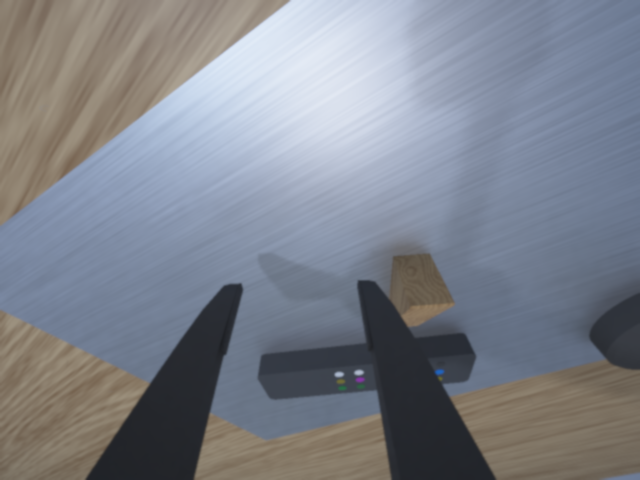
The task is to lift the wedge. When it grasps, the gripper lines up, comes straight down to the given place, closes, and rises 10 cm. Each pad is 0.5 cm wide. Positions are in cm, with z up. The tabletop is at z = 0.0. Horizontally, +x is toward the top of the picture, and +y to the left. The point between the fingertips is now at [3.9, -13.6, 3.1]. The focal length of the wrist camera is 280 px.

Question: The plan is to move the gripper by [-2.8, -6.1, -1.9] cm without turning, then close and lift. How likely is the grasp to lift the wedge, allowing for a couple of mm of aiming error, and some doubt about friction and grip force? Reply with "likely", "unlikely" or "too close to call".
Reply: likely
